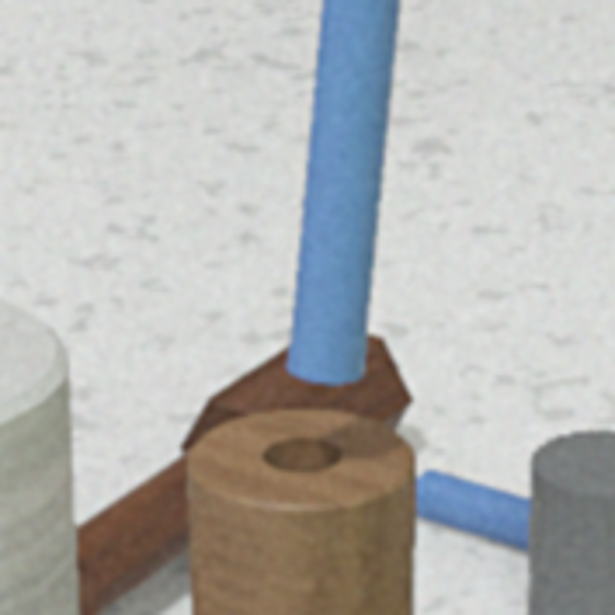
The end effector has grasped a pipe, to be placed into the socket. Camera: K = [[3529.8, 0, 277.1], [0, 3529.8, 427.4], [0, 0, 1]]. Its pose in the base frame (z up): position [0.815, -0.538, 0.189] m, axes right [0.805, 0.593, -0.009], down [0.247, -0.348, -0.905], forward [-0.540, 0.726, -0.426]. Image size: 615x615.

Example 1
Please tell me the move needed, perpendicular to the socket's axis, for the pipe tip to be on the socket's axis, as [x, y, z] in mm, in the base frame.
[-1.8, -0.7, 0.0]
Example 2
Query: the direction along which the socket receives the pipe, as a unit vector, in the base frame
[0.00, 0.00, -1.00]
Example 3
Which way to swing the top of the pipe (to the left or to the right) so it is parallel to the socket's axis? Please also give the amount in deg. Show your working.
Lower end at (325, 370)
20 mm back along its center line: (349, 126)
If it were straight, that would be at (324, 132)
The difference has a component of 24.8 px to the right
At about 13.0 px/mm, that's 24.8 / 13.0 = 1.9 mm
Its top leans asin(1.9 / 20) = 5° that way, so its lower end points to the left
Answer: left, 5°
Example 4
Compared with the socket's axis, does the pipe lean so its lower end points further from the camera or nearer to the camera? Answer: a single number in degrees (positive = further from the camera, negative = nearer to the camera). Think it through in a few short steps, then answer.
If it were straight, the pipe would be seen about 66° from end-on
It's seen about 71° from end-on
Its top leans 71 - 66 = 5° further from the camera, so its lower end points nearer to the camera
Answer: -5
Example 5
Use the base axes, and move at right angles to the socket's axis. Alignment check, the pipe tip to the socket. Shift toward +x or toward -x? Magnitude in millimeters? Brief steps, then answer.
Move to the right ≈ -1.9 mm, along [0.81, 0.59, 0.00]
Move further from the camera ≈ 0.5 mm, along [-0.59, 0.81, 0.00]
x: -1.9 × 0.81 + 0.5 × -0.59 = -1.8 mm
Answer: -x, 1.8 mm
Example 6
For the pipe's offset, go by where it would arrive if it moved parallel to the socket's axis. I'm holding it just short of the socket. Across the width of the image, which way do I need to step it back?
To the left.
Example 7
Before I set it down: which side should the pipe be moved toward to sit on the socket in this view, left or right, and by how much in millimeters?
Left, 1.9 millimeters
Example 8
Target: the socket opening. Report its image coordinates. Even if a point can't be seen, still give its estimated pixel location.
(302, 455)
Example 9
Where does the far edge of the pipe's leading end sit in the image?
(324, 357)
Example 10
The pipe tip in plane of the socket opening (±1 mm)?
no
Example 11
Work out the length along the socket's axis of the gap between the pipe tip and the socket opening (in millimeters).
7.7 mm
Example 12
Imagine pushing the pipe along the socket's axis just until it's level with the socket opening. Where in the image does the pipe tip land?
(325, 457)
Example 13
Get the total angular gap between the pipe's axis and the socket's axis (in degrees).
8°
